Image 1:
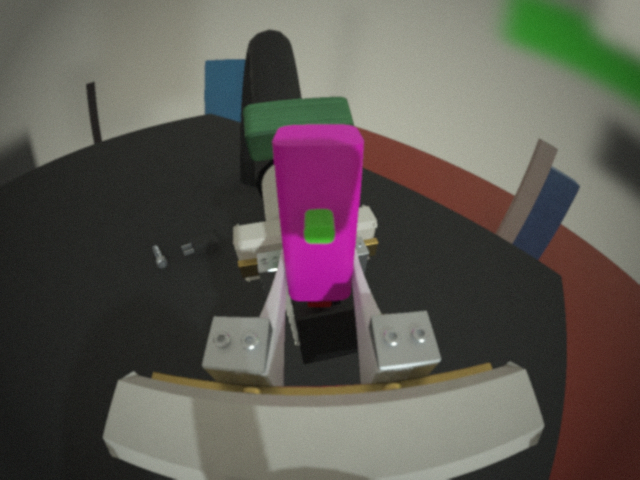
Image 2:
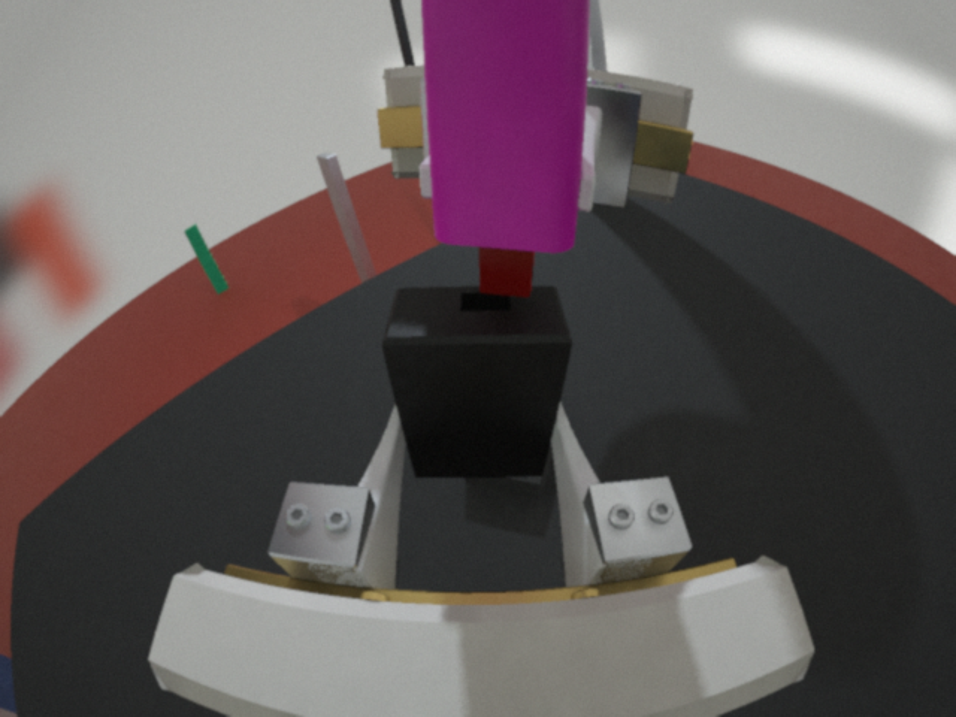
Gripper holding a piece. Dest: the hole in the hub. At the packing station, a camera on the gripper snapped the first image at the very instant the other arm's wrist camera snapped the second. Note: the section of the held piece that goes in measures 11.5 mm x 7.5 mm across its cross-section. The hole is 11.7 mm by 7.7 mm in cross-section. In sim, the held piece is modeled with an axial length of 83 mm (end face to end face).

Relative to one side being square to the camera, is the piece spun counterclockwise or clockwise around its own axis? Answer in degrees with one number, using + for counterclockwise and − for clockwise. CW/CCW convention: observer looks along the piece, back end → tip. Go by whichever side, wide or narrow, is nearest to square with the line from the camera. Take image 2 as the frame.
-7

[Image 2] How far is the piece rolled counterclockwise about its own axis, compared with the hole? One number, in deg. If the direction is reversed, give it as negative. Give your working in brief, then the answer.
Across its tip, its midline runs from (483, 284) to (530, 288)
Matched to the hole, that would run from (483, 286) to (529, 286)
So it's rolled about 12° clockwise
So: -12

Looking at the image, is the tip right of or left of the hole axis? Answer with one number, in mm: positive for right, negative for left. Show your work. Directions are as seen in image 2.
Tip at (506, 286), hole at (485, 301)
Gap along the axis ≈ 3.0 mm
Pushed straight in, it lands at (506, 297)
Its miss has a component of 20.7 px right
Scale that way ≈ 4.22 px/mm
Offset = 20.7 / 4.22 = 4.9 mm
So: 4.9

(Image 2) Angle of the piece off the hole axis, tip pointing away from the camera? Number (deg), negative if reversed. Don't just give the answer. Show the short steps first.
If it were straight, the piece would be seen about 57° from end-on
It's seen about 57° from end-on
Its back end leans 57 - 57 = 0°
So: 0

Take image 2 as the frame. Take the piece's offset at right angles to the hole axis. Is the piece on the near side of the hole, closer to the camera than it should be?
No

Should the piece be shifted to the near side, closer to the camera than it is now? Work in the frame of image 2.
Yes

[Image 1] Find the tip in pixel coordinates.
(319, 301)

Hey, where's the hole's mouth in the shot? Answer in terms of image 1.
(328, 300)

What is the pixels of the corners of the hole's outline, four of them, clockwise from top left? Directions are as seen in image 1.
(315, 296), (337, 292), (341, 303), (318, 308)

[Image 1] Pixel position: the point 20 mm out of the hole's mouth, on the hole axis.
(328, 274)

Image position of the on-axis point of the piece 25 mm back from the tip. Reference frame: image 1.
(319, 266)

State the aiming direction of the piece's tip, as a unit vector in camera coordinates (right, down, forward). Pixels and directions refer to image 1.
[0.00, 0.77, 0.64]

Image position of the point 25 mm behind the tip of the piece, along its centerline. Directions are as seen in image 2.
(508, 184)

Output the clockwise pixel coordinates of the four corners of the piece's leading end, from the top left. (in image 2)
(486, 276), (531, 280), (528, 297), (481, 292)

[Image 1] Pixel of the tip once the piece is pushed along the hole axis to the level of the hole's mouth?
(319, 304)
